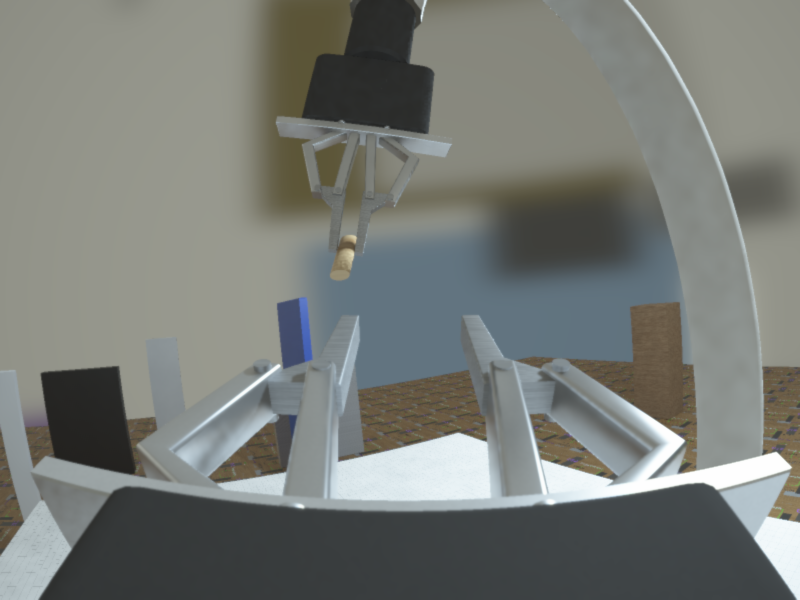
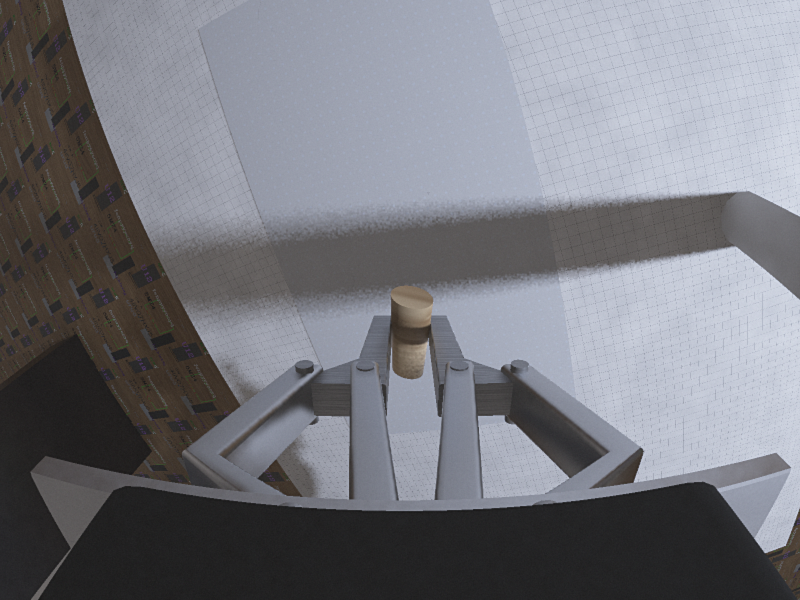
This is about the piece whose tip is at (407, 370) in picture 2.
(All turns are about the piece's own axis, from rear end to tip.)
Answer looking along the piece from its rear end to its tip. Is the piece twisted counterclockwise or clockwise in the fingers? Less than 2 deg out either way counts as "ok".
clockwise
